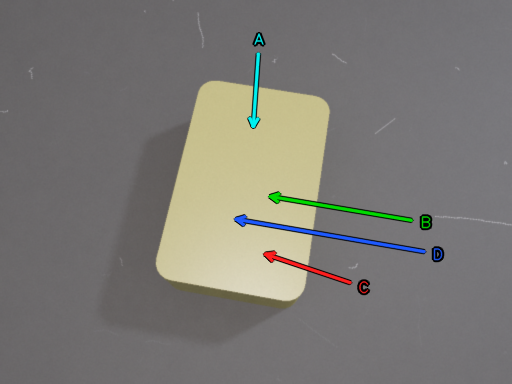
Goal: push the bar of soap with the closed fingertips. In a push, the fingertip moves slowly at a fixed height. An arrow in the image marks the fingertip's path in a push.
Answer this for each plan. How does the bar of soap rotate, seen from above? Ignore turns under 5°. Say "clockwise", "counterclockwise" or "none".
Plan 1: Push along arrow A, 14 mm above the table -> none
